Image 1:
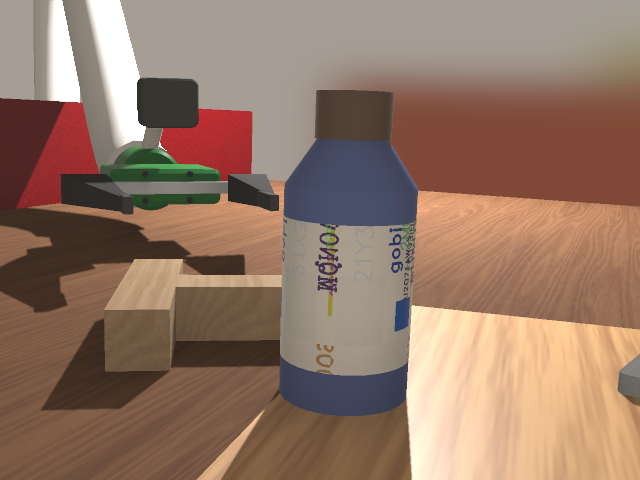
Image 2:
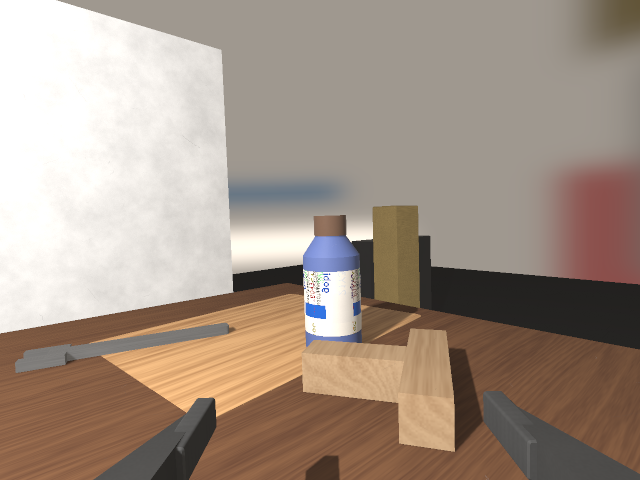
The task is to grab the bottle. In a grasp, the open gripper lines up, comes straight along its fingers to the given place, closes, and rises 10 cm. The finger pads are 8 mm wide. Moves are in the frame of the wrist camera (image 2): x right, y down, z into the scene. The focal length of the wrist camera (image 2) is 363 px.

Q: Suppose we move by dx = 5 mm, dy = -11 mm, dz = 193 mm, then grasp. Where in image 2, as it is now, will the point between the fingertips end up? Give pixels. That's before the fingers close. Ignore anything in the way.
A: [336, 291]

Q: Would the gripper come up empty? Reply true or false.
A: false
